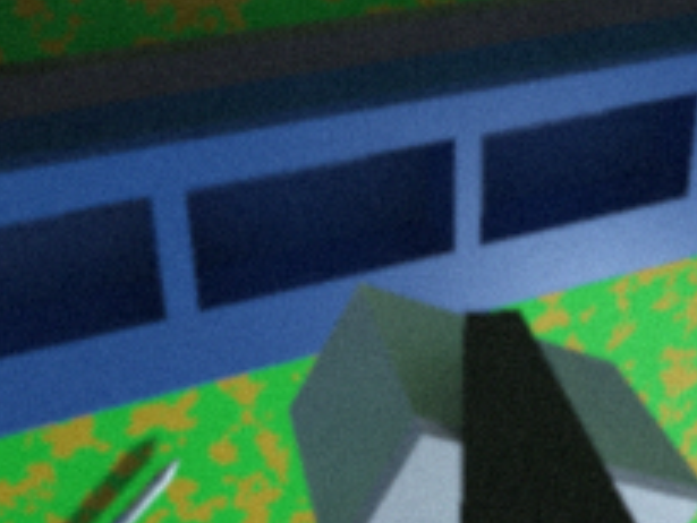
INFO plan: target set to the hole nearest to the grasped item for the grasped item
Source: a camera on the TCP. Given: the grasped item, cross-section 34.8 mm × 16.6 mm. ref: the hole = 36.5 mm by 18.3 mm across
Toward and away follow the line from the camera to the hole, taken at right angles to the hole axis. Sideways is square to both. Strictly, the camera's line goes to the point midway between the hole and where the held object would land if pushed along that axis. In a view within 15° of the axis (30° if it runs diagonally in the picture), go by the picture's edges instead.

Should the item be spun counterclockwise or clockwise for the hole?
Counterclockwise

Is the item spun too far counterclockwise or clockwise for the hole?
Clockwise

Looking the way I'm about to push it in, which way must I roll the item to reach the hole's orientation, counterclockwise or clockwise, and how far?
Counterclockwise, 30°.

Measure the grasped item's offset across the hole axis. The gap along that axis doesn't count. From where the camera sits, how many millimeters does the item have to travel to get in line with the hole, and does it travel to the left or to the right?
2.6 mm, to the left

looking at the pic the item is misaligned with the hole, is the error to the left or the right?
to the right

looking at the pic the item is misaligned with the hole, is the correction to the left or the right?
to the left

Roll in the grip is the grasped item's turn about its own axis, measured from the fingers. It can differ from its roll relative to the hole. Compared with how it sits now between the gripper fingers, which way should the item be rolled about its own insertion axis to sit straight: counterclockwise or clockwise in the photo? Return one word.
counterclockwise

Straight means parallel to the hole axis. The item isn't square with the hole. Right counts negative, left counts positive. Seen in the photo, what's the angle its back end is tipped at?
5°

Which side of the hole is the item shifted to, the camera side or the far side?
The far side, 7.9 mm.

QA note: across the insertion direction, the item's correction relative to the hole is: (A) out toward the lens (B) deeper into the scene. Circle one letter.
A

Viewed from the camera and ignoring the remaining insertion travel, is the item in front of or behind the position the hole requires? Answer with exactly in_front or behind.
behind
